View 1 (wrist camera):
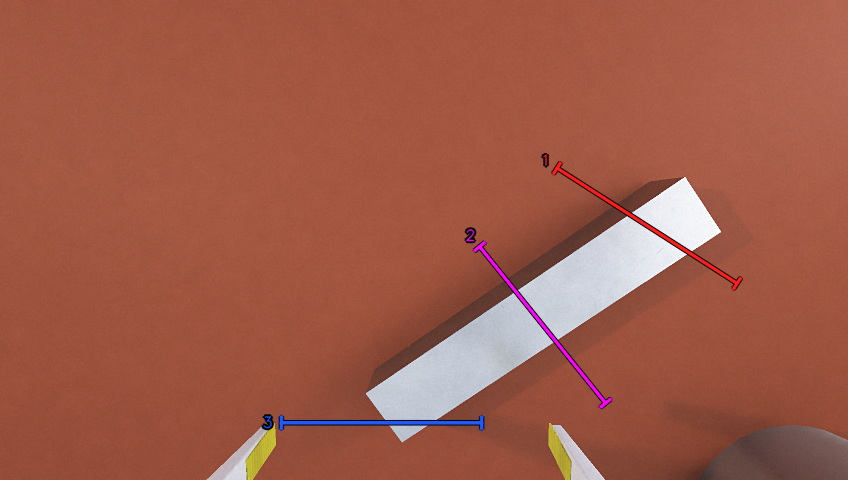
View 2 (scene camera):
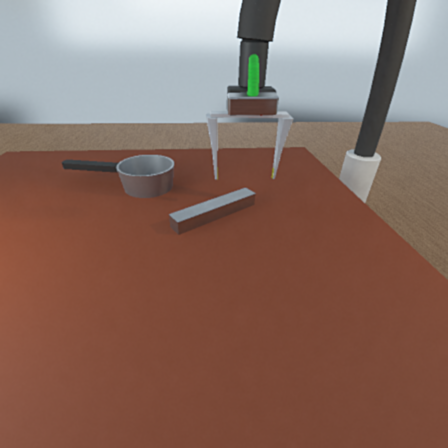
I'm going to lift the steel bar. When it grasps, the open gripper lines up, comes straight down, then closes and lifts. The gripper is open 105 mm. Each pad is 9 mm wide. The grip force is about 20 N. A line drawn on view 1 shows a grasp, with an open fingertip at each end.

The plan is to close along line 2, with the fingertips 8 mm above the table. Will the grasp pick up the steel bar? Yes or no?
Yes
